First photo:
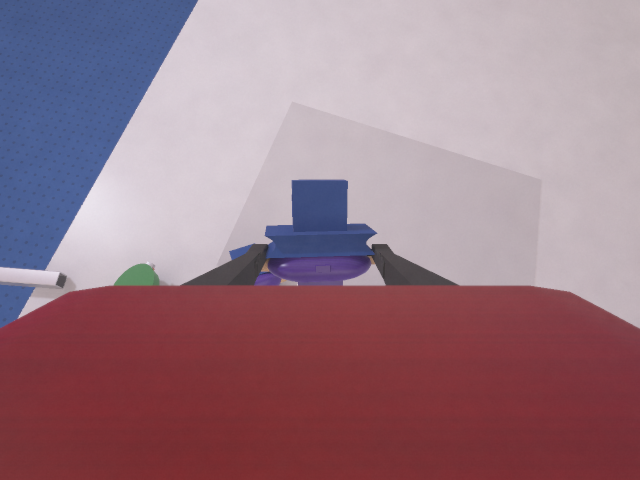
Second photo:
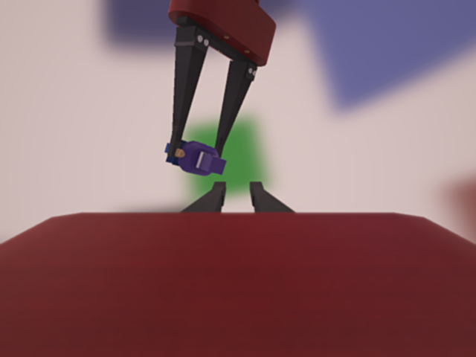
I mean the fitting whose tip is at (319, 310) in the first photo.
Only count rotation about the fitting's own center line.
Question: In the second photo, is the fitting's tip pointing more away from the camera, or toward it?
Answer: Toward
